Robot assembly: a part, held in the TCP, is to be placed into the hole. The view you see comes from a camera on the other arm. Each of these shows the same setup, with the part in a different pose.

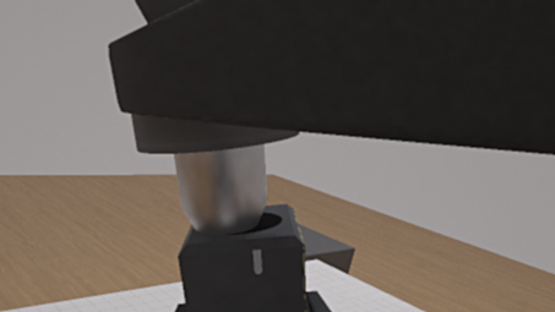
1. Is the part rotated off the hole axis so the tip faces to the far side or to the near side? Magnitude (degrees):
0.0°
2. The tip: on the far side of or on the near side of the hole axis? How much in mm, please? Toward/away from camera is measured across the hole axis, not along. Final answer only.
Near side, 3.6 mm

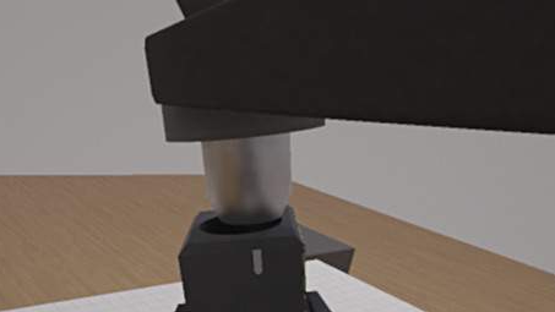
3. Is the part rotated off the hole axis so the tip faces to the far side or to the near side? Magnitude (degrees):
Near side, 1.7°
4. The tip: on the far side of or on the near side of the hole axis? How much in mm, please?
Near side, 0.2 mm

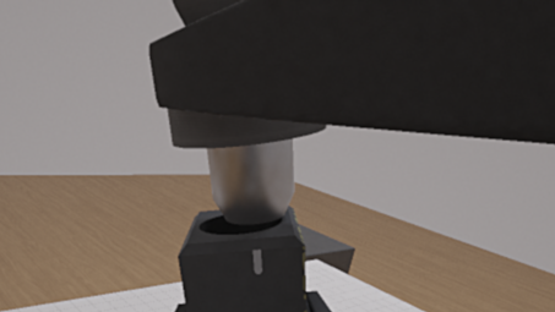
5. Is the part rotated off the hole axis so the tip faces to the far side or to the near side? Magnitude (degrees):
Far side, 1.1°
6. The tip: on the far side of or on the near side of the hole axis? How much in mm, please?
Far side, 4.6 mm

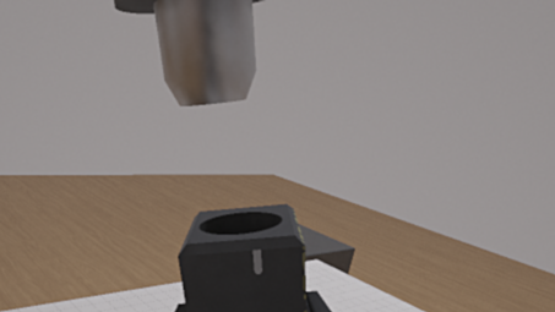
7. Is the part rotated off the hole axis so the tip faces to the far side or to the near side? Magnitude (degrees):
0.0°
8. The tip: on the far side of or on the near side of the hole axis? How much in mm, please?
Far side, 3.0 mm

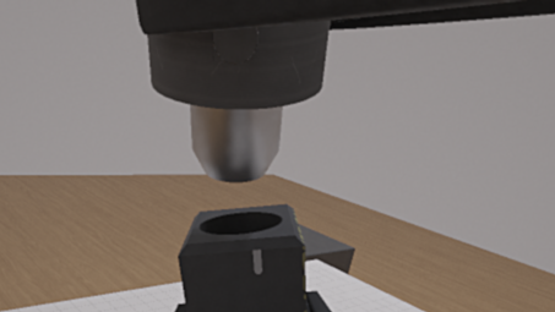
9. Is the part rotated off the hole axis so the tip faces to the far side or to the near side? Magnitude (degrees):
Far side, 15.2°
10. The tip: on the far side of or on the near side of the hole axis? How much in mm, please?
Far side, 2.8 mm

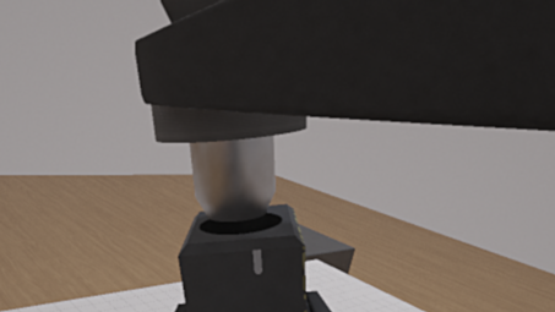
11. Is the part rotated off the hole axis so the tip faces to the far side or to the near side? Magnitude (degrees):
Near side, 0.9°
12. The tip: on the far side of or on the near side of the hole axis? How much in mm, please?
Far side, 6.4 mm
